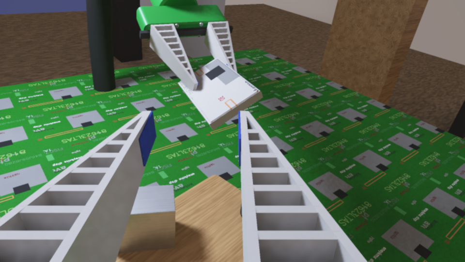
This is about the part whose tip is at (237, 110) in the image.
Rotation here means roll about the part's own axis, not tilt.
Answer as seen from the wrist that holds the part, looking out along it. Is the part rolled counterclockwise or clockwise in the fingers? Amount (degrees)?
clockwise, 28.4°
